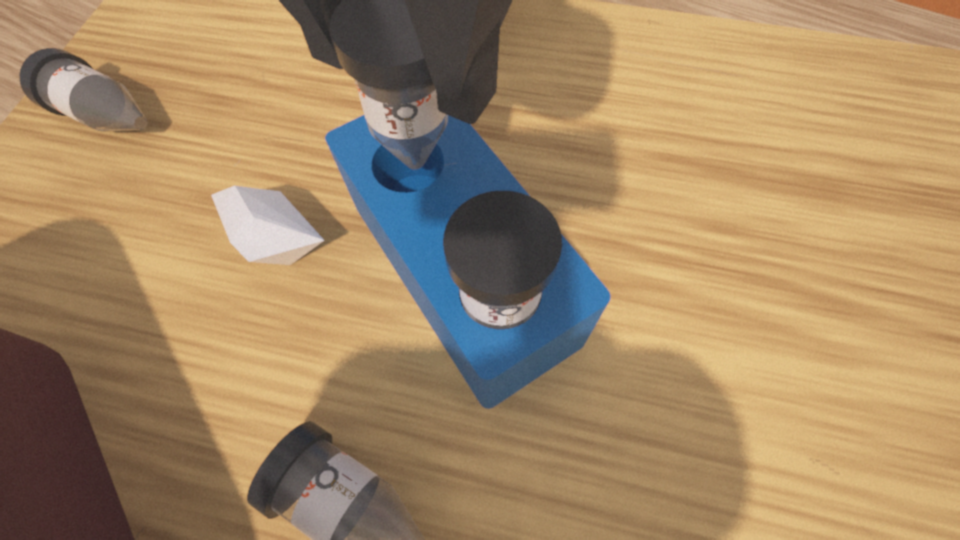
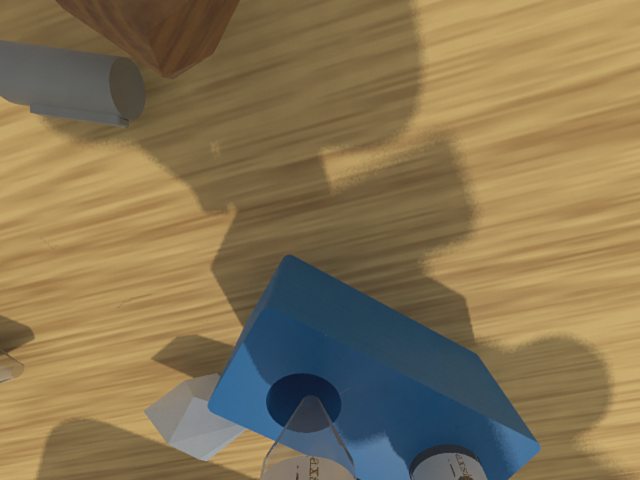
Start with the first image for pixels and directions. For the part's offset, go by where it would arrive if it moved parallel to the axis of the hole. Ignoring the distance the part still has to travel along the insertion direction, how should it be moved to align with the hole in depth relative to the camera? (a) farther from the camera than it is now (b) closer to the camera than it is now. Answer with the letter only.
a
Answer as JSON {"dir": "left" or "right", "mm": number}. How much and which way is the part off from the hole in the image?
{"dir": "right", "mm": 2.2}
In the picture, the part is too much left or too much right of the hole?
Too much right
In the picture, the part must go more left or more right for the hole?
More left
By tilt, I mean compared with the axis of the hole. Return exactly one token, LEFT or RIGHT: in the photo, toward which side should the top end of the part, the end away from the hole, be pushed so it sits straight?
LEFT
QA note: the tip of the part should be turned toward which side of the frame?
Right
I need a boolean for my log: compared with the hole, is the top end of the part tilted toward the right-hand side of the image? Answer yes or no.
yes
